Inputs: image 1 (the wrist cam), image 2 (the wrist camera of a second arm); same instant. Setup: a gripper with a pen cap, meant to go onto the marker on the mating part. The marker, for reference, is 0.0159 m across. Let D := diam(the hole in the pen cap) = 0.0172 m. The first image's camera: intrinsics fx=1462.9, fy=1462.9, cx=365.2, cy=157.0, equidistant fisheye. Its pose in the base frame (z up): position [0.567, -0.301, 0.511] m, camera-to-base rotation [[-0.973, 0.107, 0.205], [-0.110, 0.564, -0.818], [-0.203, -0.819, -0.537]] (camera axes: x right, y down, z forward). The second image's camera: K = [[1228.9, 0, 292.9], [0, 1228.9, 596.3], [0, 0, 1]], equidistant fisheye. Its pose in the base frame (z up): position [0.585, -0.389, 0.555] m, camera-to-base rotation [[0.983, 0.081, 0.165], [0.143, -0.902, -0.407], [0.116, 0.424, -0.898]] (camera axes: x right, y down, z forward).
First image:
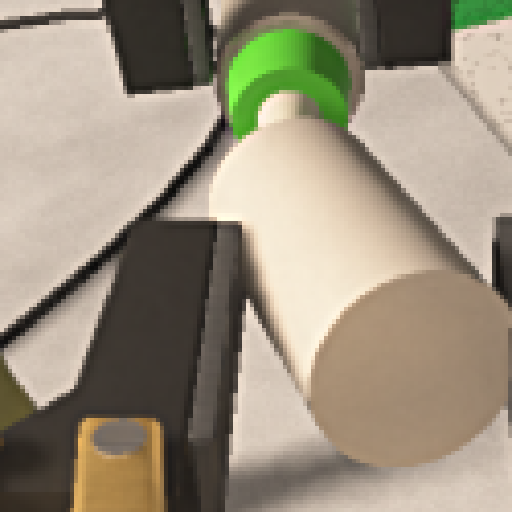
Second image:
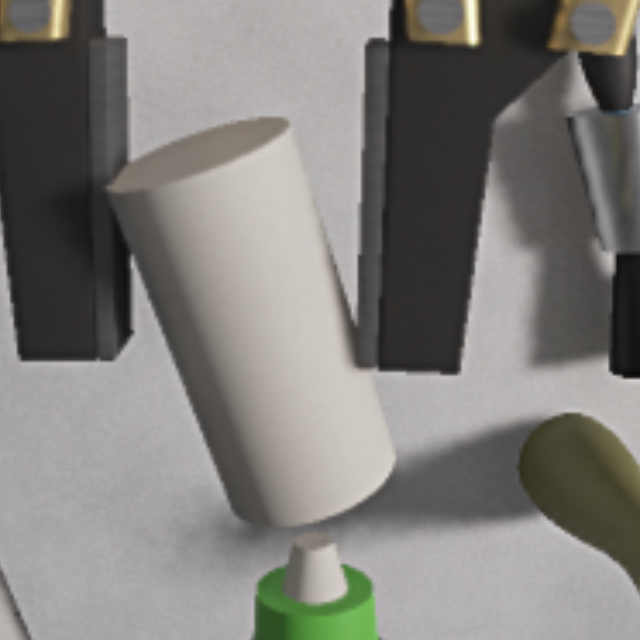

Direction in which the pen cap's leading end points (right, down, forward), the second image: [0.30, 0.78, 0.54]
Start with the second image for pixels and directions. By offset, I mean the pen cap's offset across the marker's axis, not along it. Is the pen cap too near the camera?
No
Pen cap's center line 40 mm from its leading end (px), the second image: [202, 168]
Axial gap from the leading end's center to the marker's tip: 6 mm
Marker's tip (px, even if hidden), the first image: [290, 145]
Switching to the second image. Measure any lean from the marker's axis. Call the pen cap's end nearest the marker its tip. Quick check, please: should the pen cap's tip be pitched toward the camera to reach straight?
Yes
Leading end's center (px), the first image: [294, 200]
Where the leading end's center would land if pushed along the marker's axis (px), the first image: [293, 172]
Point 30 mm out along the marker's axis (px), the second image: [308, 296]
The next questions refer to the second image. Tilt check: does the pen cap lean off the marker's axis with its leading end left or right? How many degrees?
Right, 15.8°
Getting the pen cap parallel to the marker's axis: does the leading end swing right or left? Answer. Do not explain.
Left
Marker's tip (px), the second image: [313, 541]
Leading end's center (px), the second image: [312, 478]
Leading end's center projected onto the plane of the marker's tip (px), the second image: [313, 527]
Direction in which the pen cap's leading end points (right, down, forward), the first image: [-0.31, -0.35, 0.88]
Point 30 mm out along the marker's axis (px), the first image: [292, 288]
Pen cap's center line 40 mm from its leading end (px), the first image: [410, 362]
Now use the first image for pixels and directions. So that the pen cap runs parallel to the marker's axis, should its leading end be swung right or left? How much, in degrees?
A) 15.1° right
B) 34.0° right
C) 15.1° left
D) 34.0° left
A
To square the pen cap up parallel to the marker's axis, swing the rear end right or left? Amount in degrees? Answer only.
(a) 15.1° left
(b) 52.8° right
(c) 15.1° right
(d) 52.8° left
a
